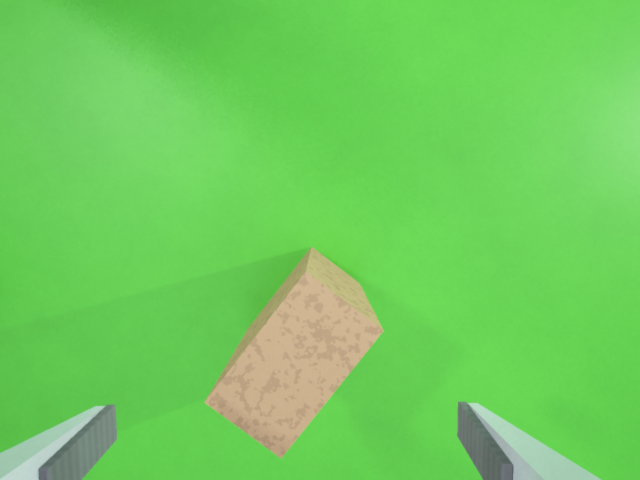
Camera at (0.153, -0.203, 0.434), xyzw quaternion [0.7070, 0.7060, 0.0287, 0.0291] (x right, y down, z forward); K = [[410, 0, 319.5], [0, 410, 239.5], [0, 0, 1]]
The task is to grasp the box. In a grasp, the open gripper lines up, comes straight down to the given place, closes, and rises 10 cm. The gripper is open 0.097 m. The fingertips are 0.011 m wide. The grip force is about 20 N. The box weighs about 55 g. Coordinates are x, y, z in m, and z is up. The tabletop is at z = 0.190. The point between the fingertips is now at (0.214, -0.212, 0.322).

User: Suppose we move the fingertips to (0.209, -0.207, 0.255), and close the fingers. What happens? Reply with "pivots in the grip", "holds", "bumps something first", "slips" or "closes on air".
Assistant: holds

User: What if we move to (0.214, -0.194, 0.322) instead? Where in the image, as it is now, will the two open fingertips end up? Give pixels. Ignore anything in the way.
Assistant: (182, 421) and (522, 418)

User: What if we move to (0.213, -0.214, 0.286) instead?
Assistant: (160, 370) and (421, 368)

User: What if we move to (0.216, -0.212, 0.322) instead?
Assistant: (117, 427) and (456, 424)
